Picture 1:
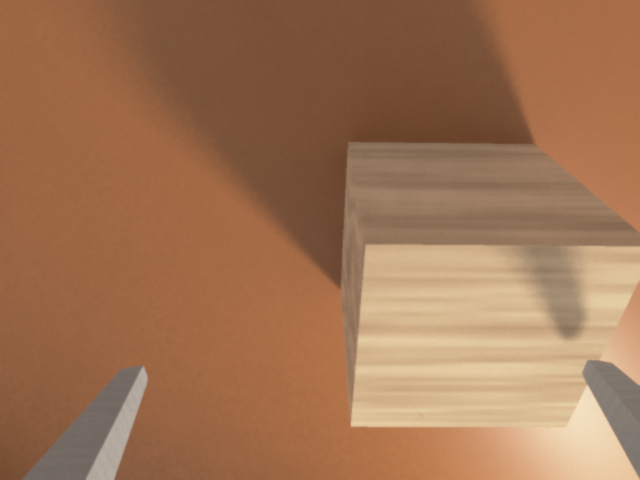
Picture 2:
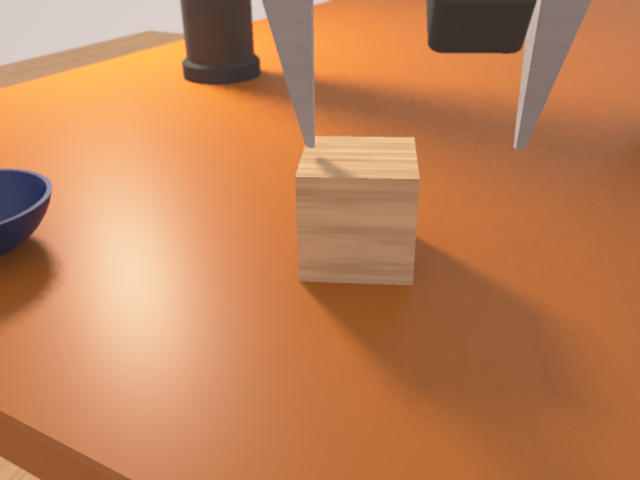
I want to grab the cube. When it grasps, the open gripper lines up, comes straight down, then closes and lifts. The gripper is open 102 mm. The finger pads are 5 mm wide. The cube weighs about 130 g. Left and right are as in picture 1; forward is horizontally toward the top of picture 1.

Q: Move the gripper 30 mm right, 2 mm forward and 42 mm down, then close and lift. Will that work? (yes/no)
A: yes

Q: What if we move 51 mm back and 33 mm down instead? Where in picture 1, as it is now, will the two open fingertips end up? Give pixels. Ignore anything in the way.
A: (206, 397) and (491, 393)

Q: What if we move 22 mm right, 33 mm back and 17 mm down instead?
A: (258, 403) and (593, 398)

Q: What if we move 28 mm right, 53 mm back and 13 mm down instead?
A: (279, 454) and (597, 449)
